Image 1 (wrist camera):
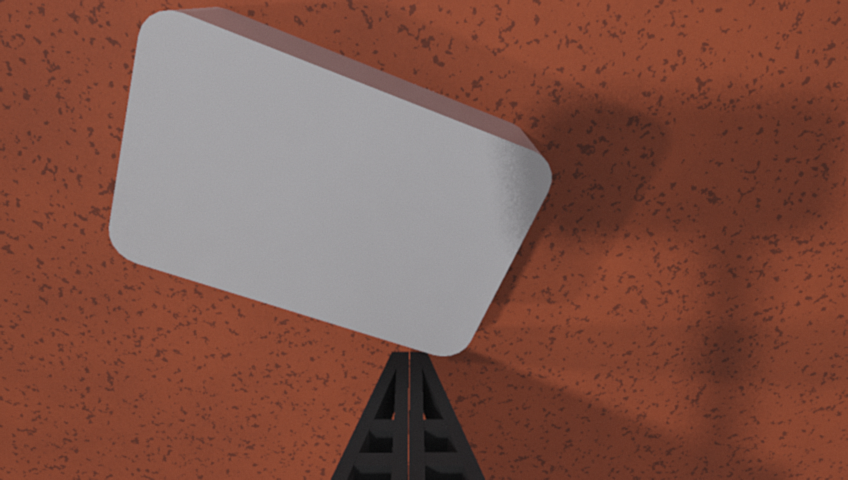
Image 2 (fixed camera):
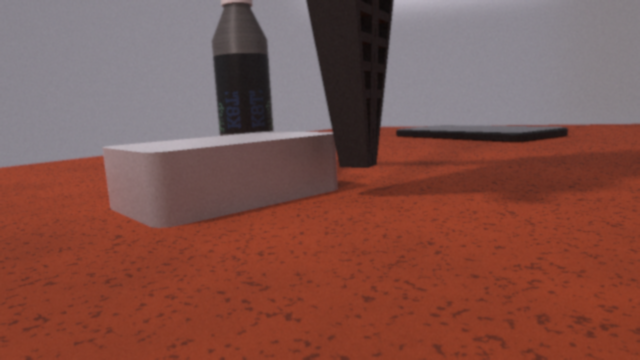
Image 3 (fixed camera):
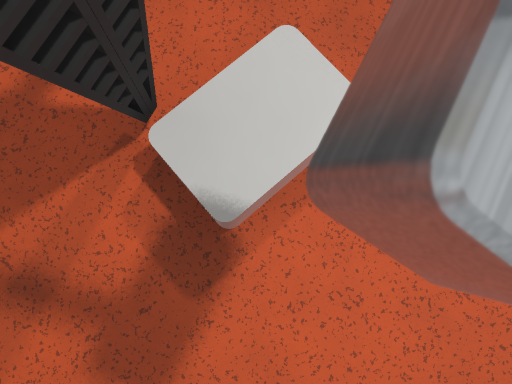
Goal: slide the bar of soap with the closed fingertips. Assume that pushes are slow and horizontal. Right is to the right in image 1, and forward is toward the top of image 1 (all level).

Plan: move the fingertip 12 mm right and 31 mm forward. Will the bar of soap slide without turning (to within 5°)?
No.
